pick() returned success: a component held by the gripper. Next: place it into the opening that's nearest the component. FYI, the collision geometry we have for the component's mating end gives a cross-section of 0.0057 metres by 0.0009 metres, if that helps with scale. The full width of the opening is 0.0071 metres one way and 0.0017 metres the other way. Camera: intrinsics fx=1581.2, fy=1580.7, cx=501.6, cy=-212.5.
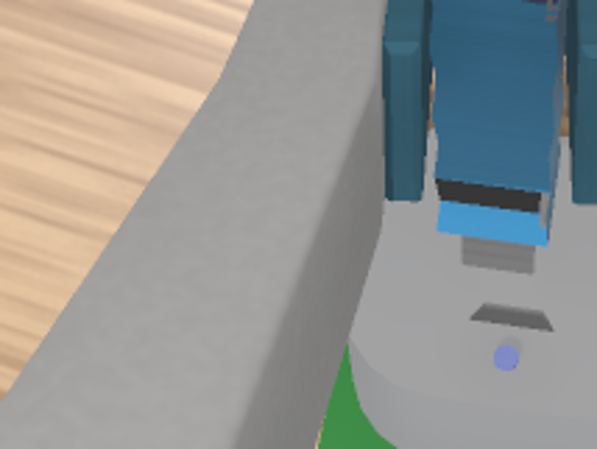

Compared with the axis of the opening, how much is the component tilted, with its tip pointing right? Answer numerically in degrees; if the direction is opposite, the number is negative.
0
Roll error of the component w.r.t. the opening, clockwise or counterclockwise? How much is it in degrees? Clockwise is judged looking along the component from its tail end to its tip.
0°
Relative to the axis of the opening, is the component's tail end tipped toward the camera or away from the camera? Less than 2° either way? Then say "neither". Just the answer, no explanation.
neither
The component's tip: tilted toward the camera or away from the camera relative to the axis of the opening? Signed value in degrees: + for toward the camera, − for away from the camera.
1
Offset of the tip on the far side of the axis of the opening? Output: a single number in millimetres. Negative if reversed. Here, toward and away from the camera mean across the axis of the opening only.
1.4
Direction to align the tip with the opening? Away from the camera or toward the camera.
toward
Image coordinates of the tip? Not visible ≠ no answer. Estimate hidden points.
(498, 264)
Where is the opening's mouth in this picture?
(512, 316)
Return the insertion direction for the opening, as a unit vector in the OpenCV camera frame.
[-0.01, 0.68, 0.73]
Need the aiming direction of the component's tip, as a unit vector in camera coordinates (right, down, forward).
[-0.01, 0.70, 0.71]
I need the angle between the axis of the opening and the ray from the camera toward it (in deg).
25°
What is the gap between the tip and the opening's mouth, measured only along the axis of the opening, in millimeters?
6.1 mm
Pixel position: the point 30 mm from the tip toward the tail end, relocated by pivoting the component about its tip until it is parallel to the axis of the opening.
(502, 51)
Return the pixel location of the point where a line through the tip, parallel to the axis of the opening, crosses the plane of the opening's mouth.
(498, 299)
